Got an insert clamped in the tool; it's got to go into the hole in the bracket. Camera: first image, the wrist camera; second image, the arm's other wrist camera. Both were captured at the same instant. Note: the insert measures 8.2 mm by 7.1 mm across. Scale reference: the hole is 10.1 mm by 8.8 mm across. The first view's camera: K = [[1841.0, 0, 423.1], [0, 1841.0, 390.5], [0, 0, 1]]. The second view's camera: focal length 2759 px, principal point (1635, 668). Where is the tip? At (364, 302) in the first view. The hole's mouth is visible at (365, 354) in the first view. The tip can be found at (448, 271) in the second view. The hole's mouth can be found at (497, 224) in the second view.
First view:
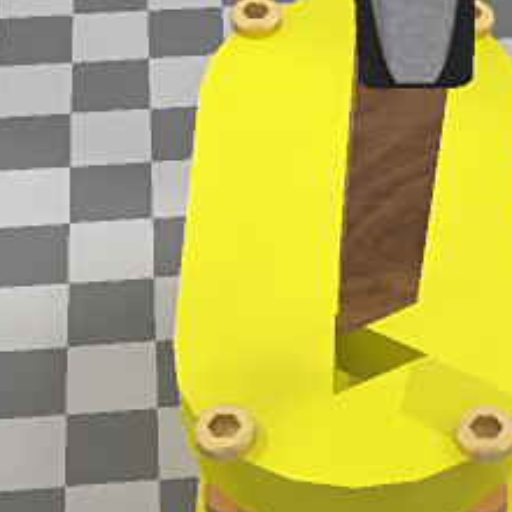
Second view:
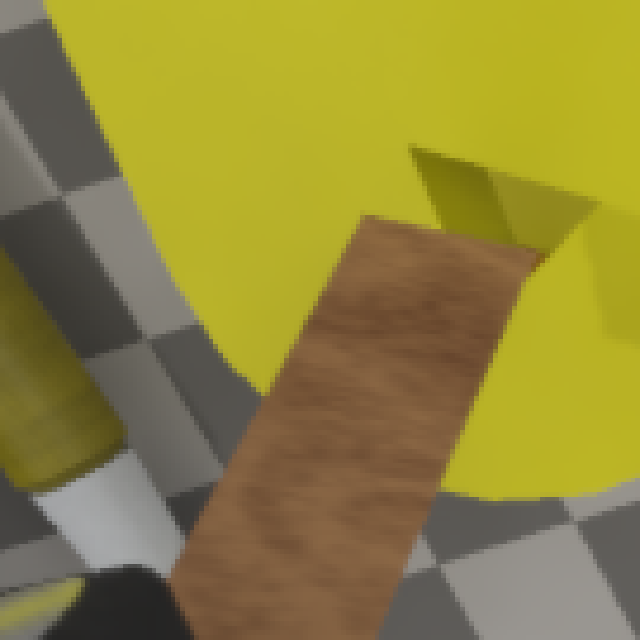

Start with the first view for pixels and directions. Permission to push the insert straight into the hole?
Not yet. Swing the insert's rear end 3 degrees left and 11 degrees away from the camera, pivoting on its tip. Then push it straight in.
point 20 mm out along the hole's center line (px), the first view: (364, 197)
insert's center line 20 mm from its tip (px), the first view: (377, 170)
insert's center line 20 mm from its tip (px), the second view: (349, 482)
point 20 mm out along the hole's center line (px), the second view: (350, 353)
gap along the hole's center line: 7.2 mm
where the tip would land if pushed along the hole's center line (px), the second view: (497, 228)
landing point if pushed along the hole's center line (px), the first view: (364, 355)
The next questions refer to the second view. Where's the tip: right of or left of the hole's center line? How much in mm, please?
0.0 mm
